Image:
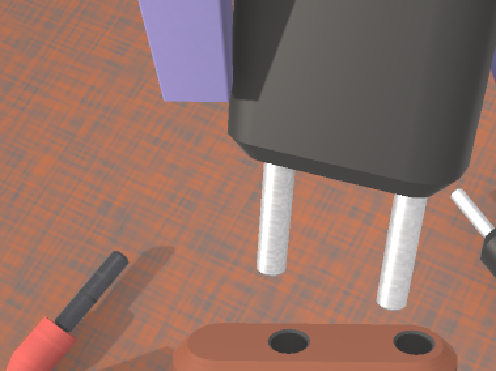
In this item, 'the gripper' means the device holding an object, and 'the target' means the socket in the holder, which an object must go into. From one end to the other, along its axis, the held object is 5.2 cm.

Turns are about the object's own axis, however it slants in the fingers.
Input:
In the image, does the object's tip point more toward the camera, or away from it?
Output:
away

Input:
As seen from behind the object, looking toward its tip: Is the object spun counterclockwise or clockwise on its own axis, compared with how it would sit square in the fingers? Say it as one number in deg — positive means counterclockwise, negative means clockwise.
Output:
-21

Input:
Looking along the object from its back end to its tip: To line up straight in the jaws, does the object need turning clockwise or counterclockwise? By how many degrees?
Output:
counterclockwise, 21°

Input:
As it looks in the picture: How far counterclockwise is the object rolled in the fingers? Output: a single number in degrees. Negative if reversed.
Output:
-21
